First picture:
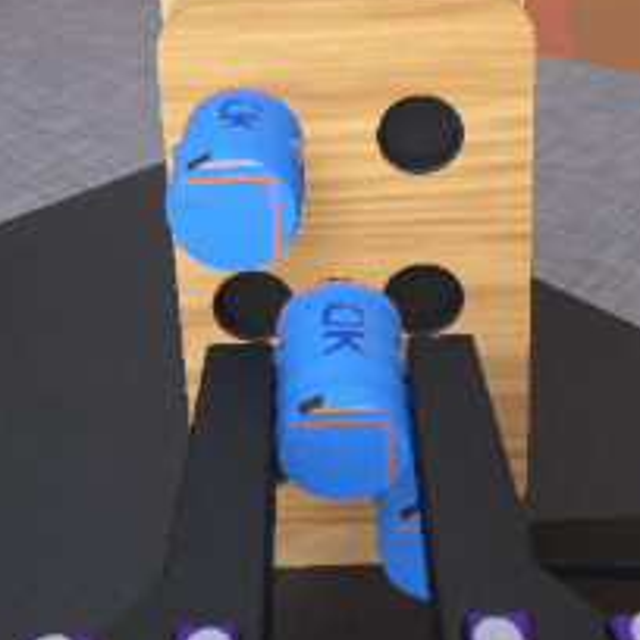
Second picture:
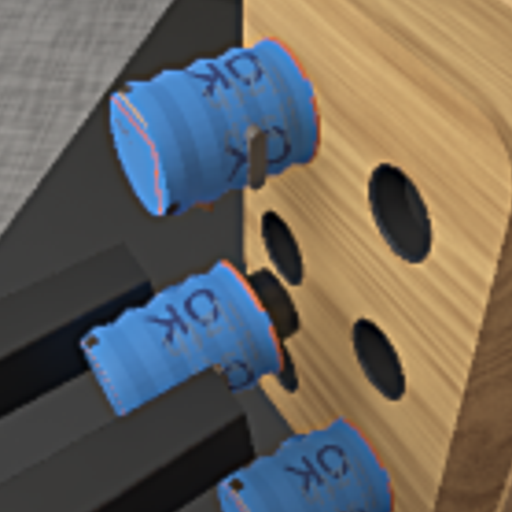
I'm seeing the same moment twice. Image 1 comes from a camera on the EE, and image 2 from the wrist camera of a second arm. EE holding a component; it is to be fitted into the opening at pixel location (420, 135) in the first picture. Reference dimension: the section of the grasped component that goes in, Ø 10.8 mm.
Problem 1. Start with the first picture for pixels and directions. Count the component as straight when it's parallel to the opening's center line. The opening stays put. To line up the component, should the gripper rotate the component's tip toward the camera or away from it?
Rotate the tip 8° away from the camera.
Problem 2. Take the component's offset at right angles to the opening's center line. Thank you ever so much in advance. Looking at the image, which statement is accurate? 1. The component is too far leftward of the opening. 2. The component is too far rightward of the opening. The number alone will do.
1
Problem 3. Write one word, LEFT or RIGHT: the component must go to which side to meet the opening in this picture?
RIGHT
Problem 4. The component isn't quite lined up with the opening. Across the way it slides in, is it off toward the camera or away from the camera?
away
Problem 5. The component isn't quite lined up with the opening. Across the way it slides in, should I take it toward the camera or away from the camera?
toward
